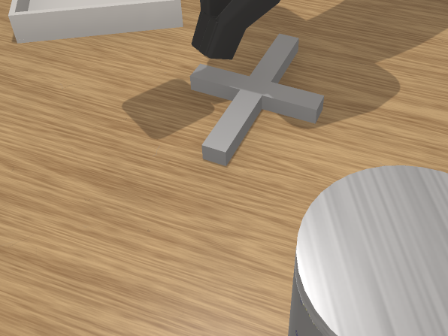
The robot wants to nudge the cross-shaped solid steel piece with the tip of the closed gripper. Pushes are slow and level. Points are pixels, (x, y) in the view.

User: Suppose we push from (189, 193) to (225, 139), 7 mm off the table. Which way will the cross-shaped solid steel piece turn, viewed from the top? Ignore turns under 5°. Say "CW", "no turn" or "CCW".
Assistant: no turn
